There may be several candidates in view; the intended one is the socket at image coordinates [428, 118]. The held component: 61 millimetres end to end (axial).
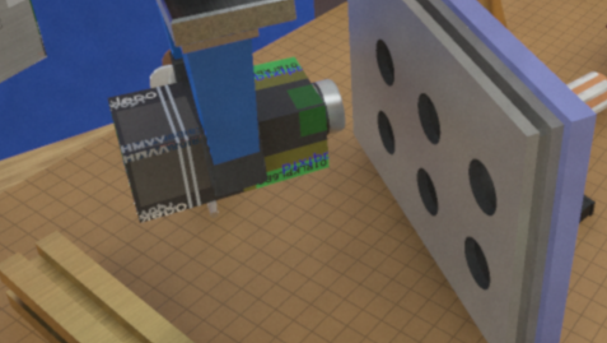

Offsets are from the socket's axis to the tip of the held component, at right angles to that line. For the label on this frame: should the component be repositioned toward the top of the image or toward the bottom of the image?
Bottom

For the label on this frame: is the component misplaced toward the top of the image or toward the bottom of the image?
Top

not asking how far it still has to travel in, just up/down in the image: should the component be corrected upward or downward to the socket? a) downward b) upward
a
